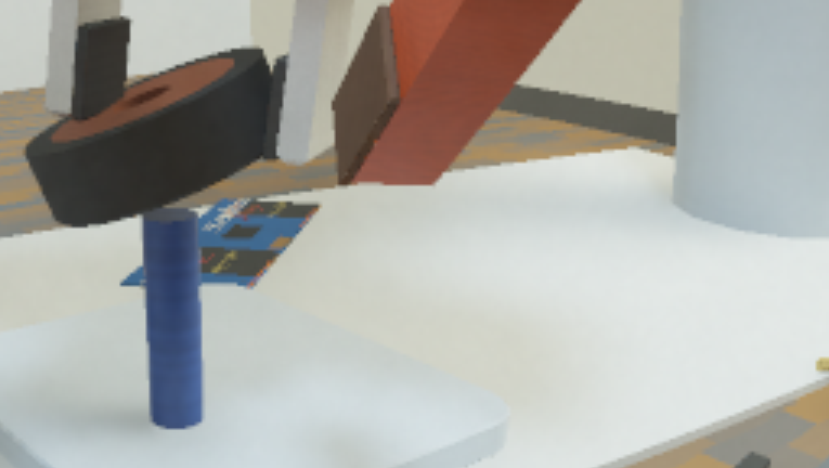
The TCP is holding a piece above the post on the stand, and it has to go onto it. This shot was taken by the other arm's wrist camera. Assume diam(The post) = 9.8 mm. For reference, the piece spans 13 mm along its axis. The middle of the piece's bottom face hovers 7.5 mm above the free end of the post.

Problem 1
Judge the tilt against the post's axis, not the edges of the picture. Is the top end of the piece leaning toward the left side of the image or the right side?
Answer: Left side

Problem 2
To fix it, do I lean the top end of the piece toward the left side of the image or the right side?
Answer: Right side

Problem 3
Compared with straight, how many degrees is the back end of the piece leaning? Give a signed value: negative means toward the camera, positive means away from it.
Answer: -2°

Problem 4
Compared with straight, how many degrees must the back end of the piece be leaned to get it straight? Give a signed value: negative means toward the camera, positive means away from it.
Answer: +2°

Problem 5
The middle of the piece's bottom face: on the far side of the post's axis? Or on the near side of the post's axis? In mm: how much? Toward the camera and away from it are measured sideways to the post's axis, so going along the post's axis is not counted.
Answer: Can't tell exactly from this view: probably between 0.0 mm and 10.0 mm to the far side. A closer look or another angle would help.
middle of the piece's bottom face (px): (173, 169)
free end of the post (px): (169, 214)
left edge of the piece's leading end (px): (56, 217)
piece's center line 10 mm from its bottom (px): (150, 116)
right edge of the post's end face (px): (197, 213)
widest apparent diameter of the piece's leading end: 255 px
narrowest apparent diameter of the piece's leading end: 58 px
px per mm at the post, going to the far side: 1.5
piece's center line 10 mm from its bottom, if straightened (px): (170, 111)
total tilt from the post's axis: 20 degrees
